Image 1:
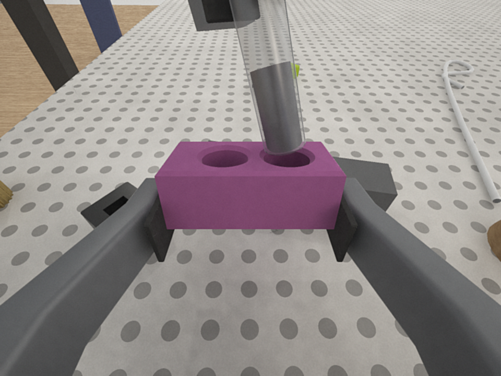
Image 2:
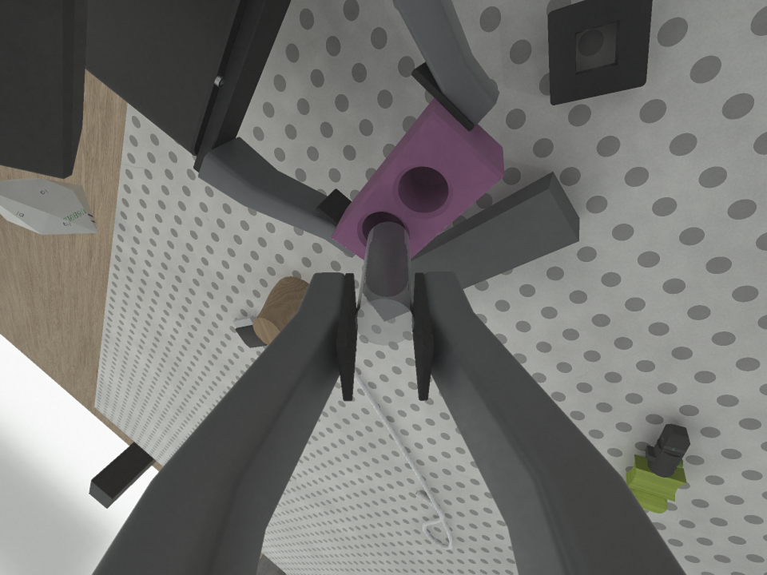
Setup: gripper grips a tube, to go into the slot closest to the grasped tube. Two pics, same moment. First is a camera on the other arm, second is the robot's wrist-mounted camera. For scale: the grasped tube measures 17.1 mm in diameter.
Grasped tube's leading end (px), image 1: x=285, y=147
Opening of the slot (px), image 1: x=286, y=155
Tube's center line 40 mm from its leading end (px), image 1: x=264, y=35
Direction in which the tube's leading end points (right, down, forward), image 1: [0.24, 0.85, 0.47]
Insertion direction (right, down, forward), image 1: [0.00, 0.85, 0.52]
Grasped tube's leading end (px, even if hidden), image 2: x=388, y=240
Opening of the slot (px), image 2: x=383, y=233
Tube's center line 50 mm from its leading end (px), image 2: x=384, y=314
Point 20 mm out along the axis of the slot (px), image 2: x=372, y=264
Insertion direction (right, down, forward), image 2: [0.21, -0.68, 0.71]
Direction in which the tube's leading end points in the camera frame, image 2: [0.03, -0.55, 0.83]
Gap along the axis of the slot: 2 mm
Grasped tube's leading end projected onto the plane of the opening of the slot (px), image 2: x=389, y=237
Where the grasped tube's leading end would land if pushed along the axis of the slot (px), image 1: x=284, y=152
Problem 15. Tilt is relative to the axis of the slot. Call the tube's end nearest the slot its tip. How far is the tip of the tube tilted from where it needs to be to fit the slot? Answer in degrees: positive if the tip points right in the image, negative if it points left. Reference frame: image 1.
+14°
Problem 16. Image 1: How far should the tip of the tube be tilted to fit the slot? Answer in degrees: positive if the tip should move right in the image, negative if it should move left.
-14°
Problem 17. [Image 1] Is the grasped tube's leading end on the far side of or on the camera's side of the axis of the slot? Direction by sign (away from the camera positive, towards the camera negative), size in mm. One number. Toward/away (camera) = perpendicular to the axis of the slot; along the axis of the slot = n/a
3
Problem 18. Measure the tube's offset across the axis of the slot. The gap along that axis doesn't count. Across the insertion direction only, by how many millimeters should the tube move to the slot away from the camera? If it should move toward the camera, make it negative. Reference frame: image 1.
-3 mm
